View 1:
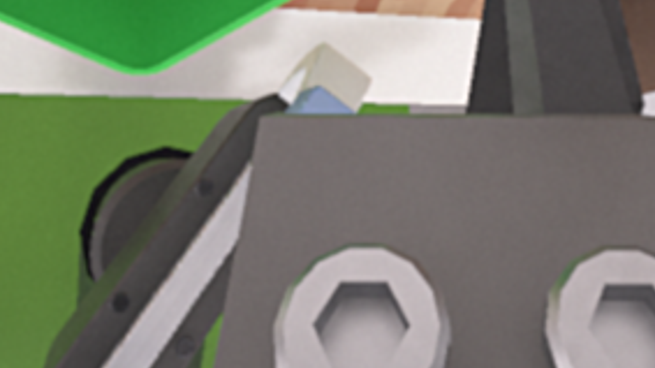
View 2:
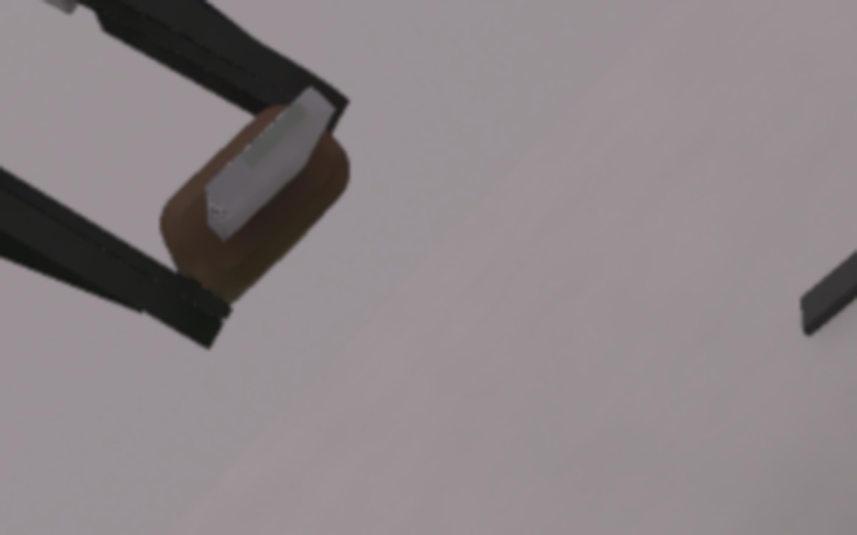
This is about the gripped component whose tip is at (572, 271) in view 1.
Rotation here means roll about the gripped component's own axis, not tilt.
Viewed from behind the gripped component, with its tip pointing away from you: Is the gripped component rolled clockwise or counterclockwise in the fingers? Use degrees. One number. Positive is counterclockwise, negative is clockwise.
16
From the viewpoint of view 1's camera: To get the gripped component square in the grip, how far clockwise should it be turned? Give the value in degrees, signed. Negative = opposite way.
16
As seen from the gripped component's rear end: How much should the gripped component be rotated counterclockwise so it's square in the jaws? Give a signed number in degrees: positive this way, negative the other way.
-16
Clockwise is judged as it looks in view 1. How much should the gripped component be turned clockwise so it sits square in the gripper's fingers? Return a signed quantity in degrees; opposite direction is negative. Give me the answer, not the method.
16
